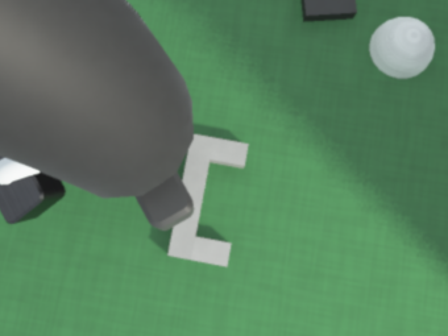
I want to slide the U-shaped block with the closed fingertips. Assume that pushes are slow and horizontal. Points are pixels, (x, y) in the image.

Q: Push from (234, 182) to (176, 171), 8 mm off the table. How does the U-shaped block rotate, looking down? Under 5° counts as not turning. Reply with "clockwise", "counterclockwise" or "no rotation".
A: counterclockwise
